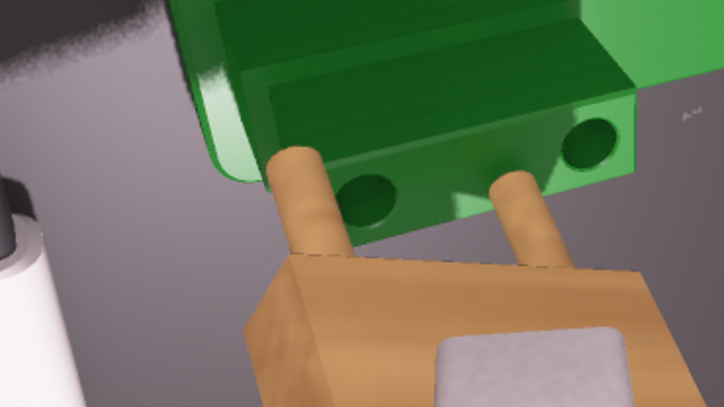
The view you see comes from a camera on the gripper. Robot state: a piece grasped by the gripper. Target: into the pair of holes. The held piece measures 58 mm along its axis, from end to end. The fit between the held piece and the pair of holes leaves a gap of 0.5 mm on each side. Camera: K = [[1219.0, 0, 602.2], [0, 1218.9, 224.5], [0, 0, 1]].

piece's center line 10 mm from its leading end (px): (446, 269)
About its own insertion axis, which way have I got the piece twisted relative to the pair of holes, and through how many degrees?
Clockwise, through 28 degrees.
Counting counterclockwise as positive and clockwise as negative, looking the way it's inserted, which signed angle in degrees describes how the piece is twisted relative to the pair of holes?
-28°
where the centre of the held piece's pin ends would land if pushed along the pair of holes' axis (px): (402, 160)
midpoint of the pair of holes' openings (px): (481, 172)
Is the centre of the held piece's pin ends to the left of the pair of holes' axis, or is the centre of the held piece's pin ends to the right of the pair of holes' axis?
left
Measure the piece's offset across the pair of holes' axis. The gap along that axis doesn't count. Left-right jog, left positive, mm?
-5.2 mm
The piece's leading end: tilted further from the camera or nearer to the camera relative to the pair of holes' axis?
nearer
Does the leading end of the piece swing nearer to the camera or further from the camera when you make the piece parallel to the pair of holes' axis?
further
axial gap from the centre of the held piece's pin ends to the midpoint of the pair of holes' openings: 1.6 mm
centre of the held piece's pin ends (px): (407, 171)
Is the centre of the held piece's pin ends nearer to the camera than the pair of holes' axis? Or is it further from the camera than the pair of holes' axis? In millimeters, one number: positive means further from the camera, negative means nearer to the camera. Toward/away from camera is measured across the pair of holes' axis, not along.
-5.2
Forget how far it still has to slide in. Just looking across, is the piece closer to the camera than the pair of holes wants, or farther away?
closer
